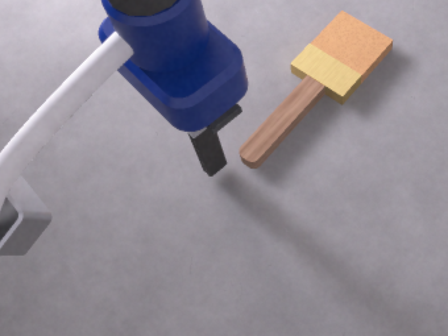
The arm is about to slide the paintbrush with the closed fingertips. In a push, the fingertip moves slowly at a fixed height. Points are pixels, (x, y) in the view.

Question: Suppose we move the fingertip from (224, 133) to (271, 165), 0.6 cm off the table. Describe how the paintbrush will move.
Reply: It slides, and turns counterclockwise by about 15° (seen from above).
